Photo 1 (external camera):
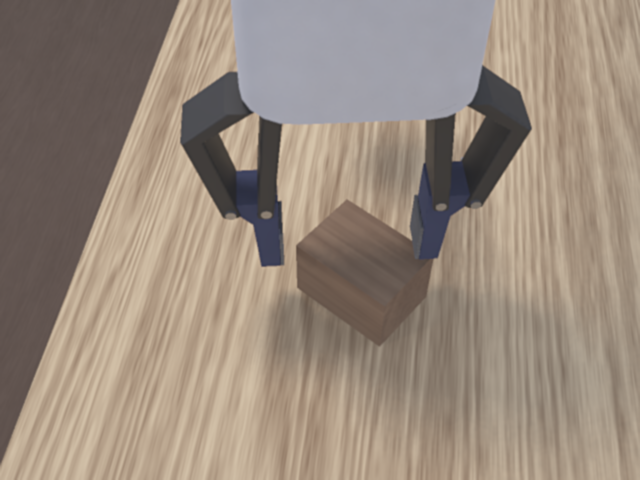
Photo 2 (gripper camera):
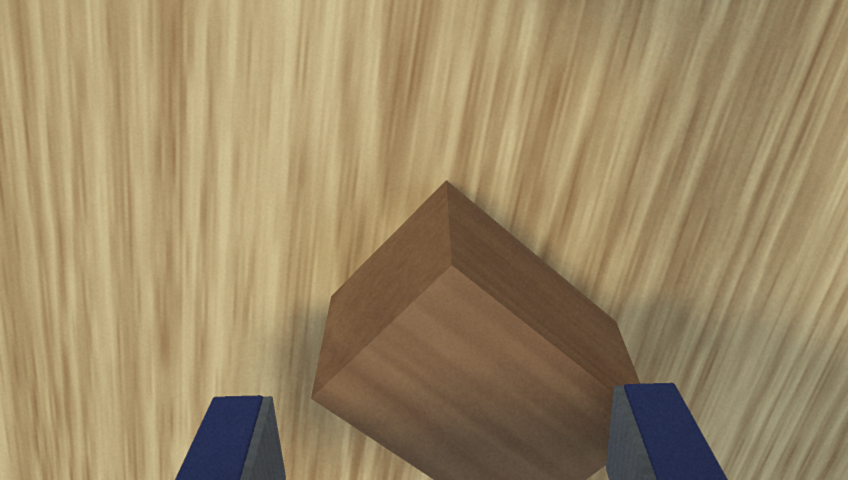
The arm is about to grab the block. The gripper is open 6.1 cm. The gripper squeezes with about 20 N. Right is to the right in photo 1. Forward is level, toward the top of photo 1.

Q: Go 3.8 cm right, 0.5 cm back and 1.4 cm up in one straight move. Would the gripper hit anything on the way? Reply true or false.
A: false
